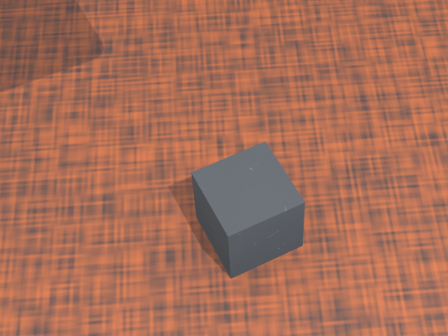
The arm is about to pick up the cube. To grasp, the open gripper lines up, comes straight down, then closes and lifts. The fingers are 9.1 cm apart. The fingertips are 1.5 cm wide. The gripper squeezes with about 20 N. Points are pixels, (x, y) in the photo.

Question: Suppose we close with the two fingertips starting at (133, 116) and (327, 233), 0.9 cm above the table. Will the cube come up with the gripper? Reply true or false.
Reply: true
